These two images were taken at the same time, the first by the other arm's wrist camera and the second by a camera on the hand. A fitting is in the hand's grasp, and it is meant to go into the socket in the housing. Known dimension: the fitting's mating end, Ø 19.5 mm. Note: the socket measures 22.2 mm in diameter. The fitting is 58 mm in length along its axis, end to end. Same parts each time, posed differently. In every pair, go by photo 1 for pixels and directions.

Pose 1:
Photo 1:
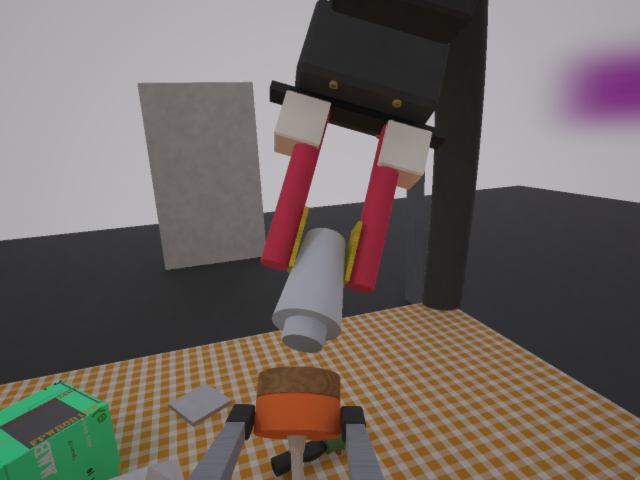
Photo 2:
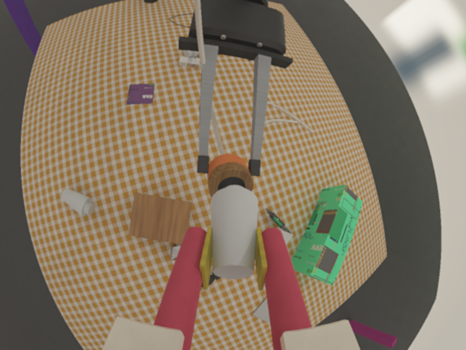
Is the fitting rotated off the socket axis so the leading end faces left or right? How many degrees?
10° left
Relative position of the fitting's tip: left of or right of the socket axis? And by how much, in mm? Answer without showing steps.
1 mm right
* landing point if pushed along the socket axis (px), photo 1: [301, 373]

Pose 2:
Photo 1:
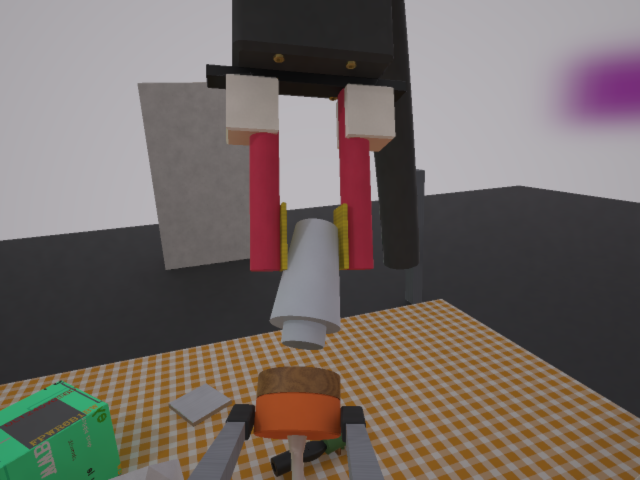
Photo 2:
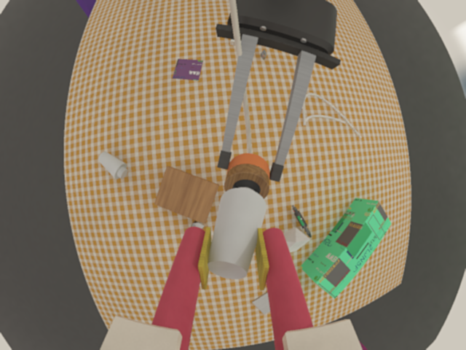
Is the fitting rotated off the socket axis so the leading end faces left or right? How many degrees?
5° left
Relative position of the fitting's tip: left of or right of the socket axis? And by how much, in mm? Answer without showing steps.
1 mm right
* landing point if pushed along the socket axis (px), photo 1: [301, 373]

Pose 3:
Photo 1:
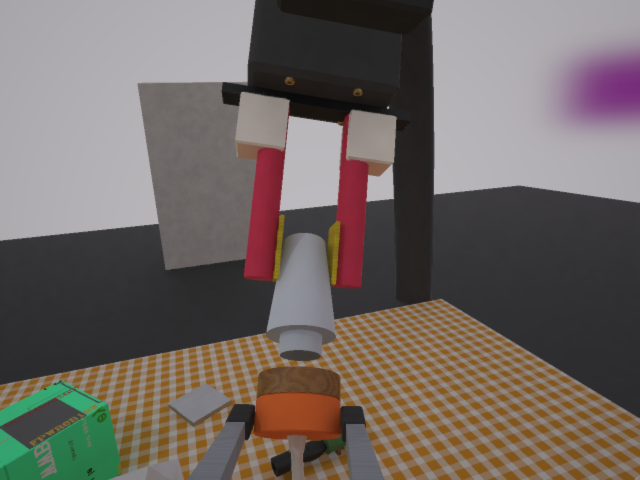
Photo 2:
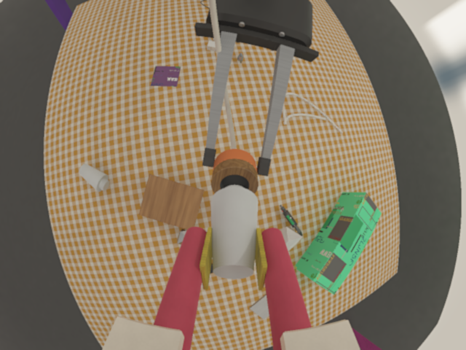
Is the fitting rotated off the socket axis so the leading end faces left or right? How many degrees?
0°
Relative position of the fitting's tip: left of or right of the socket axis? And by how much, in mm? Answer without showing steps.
0 mm
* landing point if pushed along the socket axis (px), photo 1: [299, 376]
